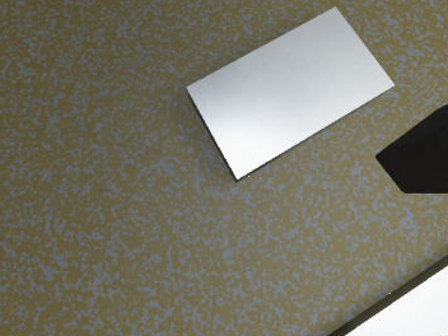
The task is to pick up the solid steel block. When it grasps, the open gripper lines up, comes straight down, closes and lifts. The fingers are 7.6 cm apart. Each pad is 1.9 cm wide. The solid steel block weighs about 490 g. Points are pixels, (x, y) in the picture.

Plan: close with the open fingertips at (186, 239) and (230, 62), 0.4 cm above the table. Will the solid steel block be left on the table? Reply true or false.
true
